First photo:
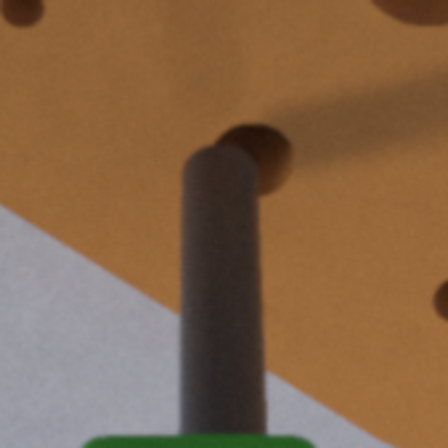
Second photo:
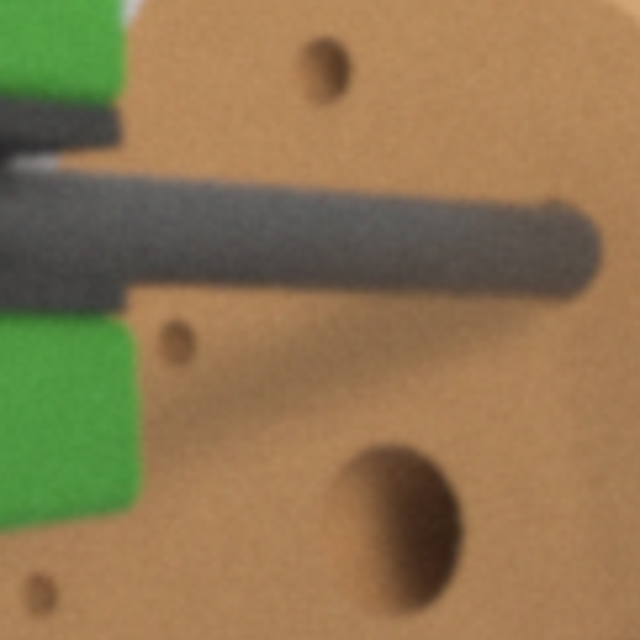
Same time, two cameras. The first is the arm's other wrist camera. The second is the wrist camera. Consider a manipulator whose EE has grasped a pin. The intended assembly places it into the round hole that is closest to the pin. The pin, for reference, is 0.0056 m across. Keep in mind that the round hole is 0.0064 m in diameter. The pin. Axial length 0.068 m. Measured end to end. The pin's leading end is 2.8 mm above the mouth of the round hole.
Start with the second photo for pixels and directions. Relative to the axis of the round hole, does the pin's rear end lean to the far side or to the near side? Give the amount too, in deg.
0.0 degrees
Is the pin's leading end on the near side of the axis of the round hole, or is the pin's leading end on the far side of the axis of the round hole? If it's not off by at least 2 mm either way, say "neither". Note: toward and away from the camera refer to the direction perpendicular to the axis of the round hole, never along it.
near side
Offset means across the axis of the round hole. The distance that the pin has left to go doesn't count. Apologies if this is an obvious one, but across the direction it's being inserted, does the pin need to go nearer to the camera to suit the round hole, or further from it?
further
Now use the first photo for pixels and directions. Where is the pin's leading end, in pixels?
(219, 177)
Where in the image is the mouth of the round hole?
(252, 160)
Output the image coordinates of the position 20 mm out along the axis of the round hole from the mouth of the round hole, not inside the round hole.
(257, 316)
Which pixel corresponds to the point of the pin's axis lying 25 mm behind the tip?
(222, 382)
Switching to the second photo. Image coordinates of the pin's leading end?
(562, 253)
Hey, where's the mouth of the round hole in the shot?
(552, 253)
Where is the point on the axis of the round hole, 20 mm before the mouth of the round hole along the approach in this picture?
(353, 242)
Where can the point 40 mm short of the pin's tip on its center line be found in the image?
(118, 229)
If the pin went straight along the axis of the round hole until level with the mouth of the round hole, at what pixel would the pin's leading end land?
(587, 254)
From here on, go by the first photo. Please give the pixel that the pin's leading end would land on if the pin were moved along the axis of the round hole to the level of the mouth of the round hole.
(219, 157)
